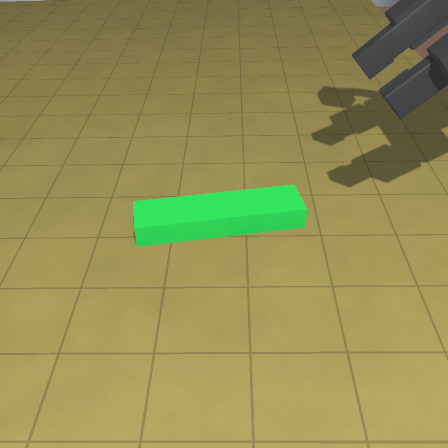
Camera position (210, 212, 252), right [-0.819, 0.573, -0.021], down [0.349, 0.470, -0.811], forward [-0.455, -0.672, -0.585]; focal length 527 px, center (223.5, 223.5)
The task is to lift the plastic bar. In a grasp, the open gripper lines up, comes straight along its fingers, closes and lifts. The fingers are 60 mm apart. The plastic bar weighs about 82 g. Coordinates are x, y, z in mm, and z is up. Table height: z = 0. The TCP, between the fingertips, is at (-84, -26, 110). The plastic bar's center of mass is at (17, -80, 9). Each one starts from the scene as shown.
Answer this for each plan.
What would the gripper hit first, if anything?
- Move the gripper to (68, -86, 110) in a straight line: Nothing
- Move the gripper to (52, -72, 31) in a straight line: Nothing
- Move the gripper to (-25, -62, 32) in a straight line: Nothing
